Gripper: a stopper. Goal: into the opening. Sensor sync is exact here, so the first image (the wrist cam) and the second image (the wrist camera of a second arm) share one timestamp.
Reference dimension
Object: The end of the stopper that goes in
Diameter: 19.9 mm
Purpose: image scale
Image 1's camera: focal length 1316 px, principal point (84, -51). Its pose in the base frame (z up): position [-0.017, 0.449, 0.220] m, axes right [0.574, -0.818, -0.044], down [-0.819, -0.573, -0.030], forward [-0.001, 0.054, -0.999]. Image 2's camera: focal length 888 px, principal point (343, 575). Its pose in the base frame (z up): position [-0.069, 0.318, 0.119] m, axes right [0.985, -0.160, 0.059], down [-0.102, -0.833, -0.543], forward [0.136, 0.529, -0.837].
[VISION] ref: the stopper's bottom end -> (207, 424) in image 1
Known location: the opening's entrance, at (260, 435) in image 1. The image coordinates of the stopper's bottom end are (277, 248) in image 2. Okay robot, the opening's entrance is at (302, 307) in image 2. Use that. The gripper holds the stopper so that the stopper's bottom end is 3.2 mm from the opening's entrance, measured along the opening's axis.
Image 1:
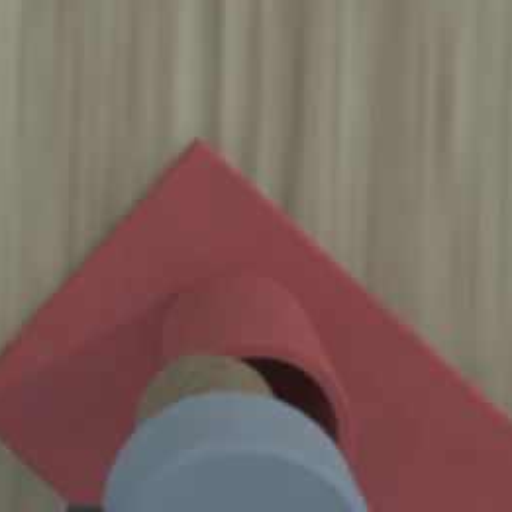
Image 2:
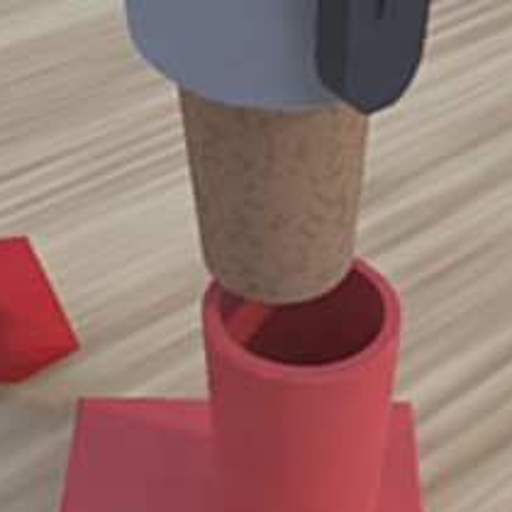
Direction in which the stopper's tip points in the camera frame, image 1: [0.00, -0.01, 1.00]
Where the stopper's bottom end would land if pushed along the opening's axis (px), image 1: (206, 416)
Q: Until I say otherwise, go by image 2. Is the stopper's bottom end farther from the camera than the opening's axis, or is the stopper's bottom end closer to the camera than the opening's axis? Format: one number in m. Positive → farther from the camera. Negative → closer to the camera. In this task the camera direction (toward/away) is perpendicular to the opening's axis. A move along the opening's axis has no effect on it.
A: 0.0067
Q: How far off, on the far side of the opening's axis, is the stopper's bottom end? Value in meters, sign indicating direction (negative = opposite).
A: 0.0067
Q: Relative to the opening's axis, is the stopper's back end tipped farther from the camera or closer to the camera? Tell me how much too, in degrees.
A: 3.4 degrees closer
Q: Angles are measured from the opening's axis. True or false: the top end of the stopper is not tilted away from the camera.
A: True
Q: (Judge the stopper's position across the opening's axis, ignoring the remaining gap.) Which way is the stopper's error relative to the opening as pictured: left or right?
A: Left
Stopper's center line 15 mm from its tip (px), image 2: (276, 135)
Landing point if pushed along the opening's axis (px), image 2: (277, 270)
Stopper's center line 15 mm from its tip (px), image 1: (218, 472)
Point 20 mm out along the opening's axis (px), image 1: (275, 493)
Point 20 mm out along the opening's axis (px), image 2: (306, 151)
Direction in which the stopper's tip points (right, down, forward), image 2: [-0.05, 0.49, 0.87]
